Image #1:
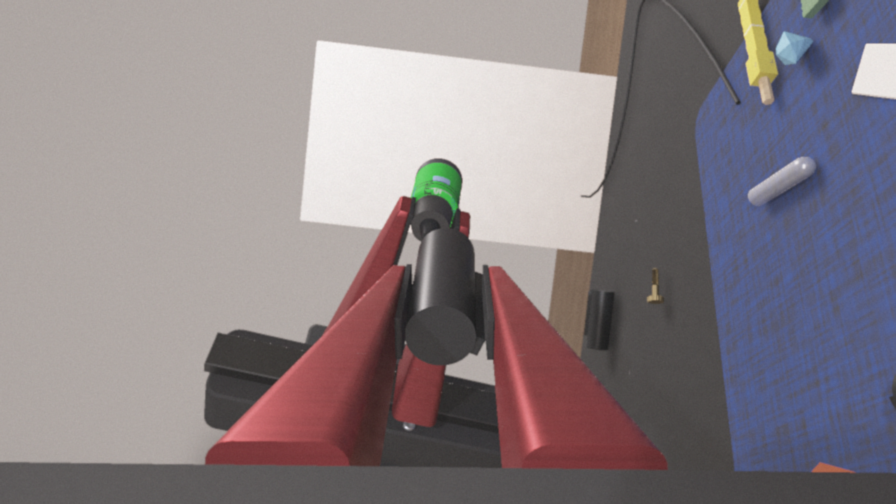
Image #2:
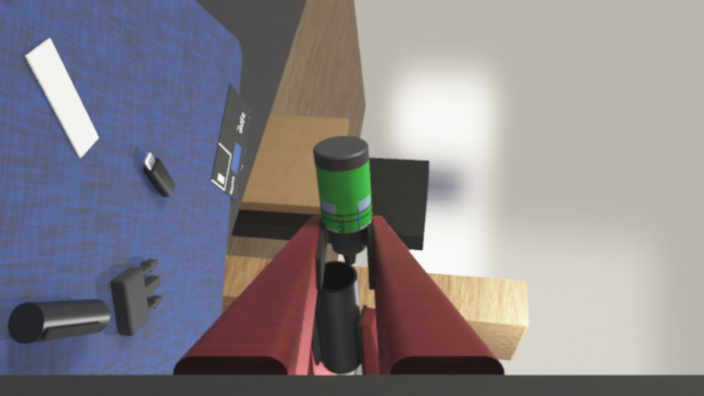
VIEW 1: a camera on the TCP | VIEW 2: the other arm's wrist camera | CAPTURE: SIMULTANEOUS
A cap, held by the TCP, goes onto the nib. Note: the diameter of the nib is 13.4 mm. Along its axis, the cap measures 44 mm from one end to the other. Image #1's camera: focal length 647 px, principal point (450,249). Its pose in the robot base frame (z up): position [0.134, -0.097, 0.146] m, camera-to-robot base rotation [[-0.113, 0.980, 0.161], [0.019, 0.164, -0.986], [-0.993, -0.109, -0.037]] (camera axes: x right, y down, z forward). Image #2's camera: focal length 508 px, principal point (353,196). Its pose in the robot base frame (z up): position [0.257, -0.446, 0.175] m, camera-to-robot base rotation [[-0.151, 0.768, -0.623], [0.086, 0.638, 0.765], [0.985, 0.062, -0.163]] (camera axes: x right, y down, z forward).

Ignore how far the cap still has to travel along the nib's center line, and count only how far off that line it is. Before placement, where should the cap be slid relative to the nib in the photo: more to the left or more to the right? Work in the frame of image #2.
It should be slid more to the right.

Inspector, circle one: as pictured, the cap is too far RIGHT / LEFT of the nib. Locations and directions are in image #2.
Left

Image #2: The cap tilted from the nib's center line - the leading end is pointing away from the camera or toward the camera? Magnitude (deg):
toward, 4.5 degrees
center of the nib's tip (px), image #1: (427,238)
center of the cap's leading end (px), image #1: (446,253)
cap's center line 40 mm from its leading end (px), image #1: (441,326)
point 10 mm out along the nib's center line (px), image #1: (424,254)
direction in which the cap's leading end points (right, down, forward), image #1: [0.03, -0.44, 0.90]
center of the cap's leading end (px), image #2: (333,275)
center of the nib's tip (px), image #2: (350,261)
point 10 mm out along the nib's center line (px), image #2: (352,283)
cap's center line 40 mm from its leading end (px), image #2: (341,349)
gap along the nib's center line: 5.8 mm
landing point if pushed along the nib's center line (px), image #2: (332,262)
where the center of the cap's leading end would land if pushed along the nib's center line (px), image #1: (447,244)
